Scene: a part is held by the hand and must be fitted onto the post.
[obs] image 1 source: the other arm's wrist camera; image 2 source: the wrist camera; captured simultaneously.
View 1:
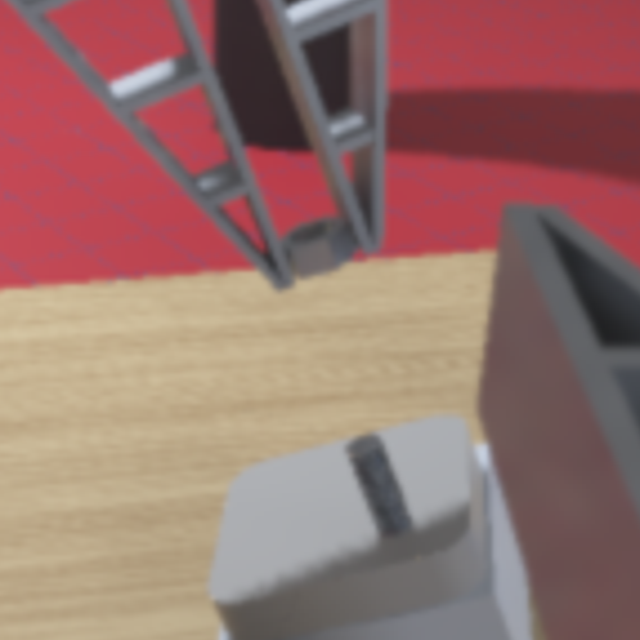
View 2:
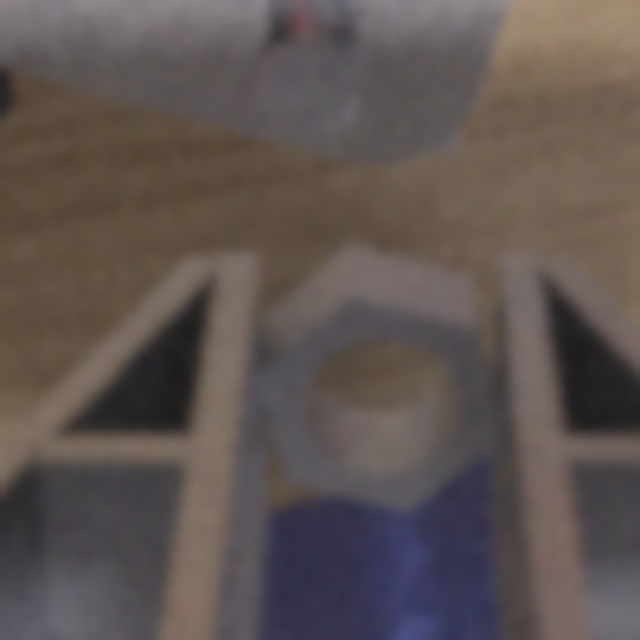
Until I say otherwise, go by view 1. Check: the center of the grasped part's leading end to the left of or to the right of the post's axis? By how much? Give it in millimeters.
right, 5 mm
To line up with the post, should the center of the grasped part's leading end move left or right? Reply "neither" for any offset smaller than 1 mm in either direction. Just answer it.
left
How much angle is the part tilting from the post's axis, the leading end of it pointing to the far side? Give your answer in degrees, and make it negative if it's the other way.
-0.1
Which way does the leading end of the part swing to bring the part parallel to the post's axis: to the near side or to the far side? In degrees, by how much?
far side, 0.1°
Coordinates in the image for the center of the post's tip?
[362, 443]
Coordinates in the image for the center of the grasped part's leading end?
[322, 262]
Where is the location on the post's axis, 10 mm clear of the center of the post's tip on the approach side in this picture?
[346, 402]
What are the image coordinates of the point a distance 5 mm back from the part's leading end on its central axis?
[314, 240]
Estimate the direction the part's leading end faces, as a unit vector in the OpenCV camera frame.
[0.36, 0.85, 0.38]
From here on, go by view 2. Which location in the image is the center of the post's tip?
[309, 90]
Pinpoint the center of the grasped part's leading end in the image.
[378, 350]
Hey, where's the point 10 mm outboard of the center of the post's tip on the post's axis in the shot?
[304, 142]
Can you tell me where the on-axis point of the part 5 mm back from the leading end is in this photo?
[379, 391]
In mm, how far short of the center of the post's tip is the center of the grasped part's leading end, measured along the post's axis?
40 mm
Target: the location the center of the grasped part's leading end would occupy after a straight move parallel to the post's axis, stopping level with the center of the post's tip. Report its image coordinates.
[380, 95]
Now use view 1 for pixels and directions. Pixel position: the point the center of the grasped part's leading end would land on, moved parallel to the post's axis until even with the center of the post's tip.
[387, 433]
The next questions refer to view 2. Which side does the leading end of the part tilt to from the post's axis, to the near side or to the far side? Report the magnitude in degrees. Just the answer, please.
far side, 0.1°
